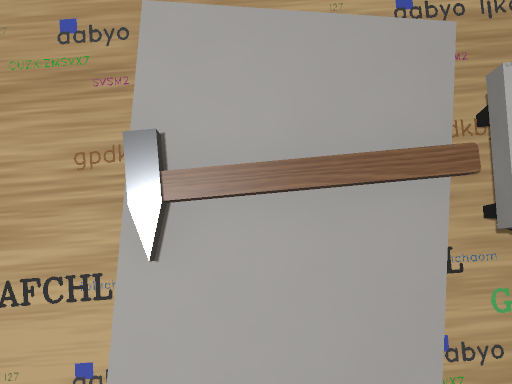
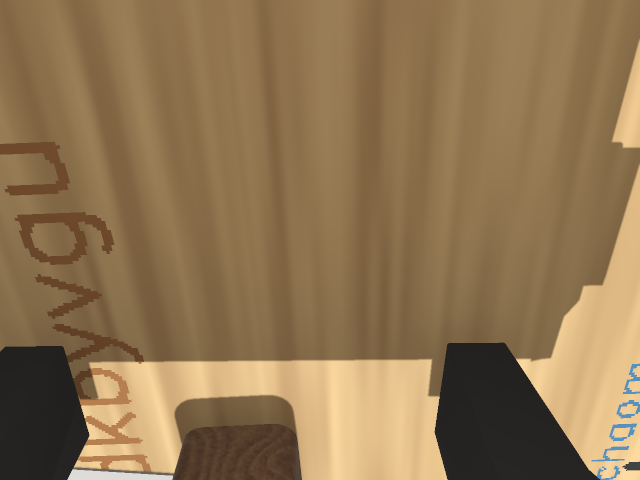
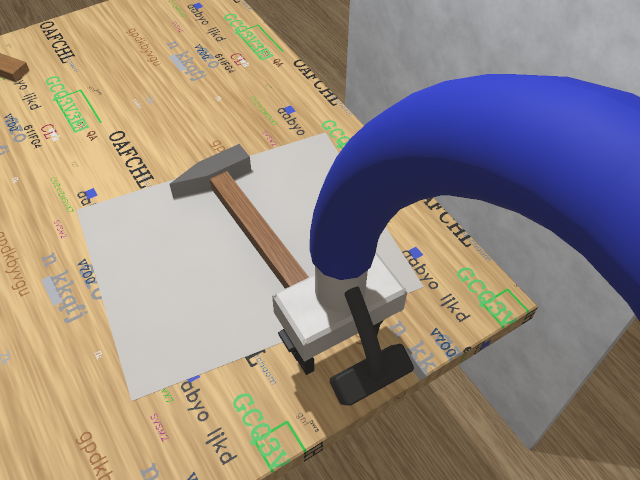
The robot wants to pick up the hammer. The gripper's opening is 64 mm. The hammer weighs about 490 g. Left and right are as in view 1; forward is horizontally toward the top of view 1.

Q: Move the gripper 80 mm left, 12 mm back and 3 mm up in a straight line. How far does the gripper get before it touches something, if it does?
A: All the way
